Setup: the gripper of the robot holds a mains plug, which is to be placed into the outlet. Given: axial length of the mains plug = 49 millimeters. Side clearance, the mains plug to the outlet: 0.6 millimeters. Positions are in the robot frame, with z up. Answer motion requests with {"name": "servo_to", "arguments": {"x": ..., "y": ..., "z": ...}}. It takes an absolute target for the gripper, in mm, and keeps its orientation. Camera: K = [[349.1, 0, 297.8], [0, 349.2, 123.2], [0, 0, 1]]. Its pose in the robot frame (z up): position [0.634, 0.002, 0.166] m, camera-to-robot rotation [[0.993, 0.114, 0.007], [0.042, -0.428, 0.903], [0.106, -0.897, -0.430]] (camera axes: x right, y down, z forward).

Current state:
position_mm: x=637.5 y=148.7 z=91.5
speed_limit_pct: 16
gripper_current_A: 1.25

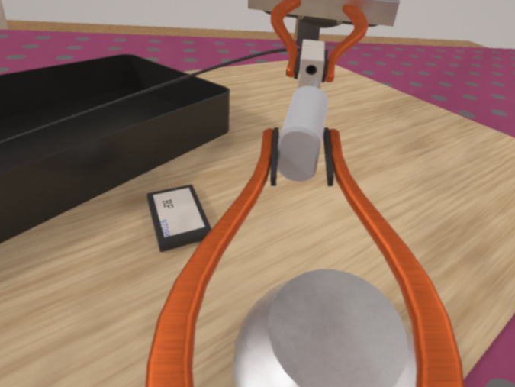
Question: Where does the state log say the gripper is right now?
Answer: x=637.5 y=148.7 z=91.5
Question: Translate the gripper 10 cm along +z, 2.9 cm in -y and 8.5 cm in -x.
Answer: {"name": "servo_to", "arguments": {"x": 552.5, "y": 119.7, "z": 191.5}}
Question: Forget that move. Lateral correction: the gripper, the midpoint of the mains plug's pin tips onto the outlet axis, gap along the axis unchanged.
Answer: {"name": "servo_to", "arguments": {"x": 635.3, "y": 148.7, "z": 91.7}}
